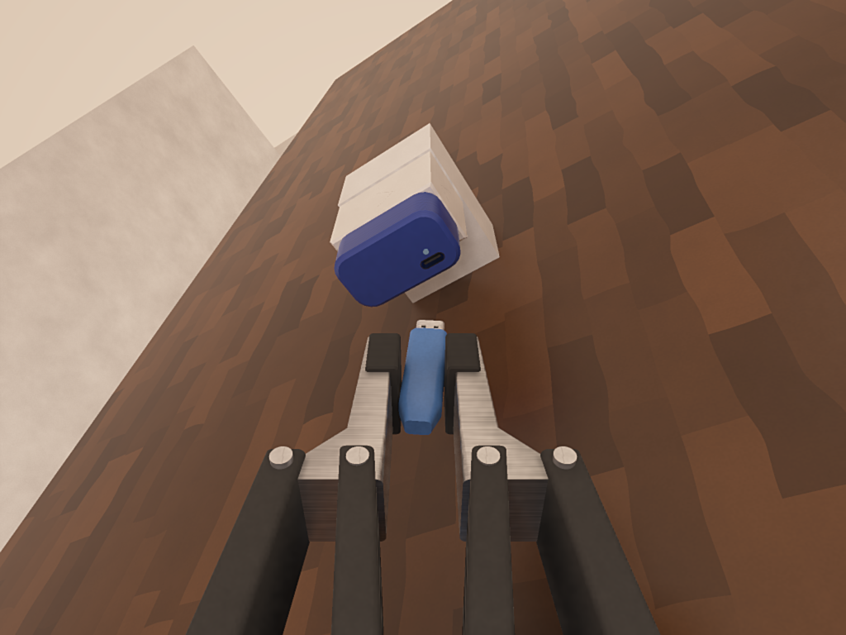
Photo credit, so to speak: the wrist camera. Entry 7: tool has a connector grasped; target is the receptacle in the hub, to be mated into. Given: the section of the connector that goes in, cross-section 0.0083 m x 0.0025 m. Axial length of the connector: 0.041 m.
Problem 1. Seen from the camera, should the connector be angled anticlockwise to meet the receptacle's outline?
Yes
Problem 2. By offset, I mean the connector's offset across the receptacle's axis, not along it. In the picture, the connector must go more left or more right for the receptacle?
More right
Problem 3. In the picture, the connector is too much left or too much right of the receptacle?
Too much left
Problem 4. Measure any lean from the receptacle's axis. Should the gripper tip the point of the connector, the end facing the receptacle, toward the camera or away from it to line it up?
Away from it
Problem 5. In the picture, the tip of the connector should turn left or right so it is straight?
left
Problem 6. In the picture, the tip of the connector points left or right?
right
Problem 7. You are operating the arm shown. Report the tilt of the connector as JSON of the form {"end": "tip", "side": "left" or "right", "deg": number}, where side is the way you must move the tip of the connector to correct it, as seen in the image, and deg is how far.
{"end": "tip", "side": "left", "deg": 5}
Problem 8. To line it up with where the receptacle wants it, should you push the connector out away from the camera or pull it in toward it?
Push out
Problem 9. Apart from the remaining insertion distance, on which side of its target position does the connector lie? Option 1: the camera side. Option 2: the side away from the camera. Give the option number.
1
